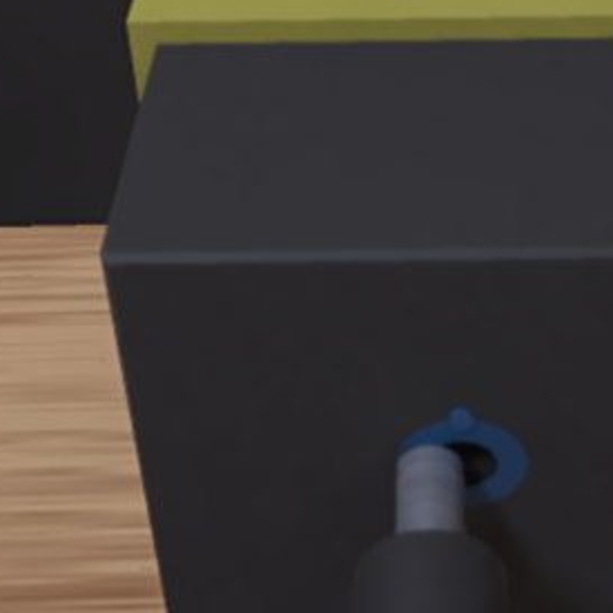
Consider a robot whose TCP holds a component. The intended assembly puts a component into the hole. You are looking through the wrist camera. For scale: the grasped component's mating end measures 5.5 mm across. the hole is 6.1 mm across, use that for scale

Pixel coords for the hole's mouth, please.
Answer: [462, 464]
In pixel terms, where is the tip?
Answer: [430, 460]
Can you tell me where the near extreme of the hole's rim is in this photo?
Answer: [462, 440]
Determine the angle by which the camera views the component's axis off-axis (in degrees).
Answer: 51.5
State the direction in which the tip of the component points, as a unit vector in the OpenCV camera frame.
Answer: [0.00, -0.53, 0.85]
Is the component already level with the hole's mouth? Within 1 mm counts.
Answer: Yes
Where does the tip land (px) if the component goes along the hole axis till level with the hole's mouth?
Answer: [430, 458]
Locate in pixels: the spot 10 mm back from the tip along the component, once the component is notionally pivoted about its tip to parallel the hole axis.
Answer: [430, 565]
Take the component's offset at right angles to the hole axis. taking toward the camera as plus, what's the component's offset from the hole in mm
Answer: +0.8 mm
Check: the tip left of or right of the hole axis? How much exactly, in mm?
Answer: 2.7 mm left
